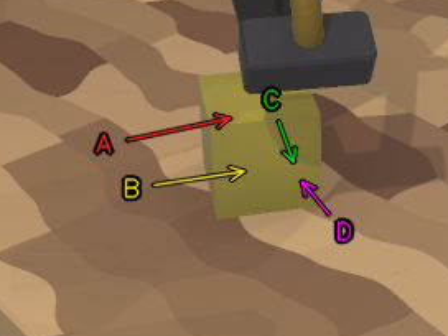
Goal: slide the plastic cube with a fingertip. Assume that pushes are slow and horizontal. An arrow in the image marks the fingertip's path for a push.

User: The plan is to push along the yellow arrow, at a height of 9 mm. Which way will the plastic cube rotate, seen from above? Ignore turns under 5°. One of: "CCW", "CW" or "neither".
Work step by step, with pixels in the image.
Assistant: The push goes from (153, 185) to (243, 171).
In the image, it goes mostly right.
The center of mass is at (258, 140). Projected to the push's height, it's at (260, 169).
The push's line passes through the center of mass.
Pushing right, through the center of mass, slides it with almost no turn.
Answer: neither
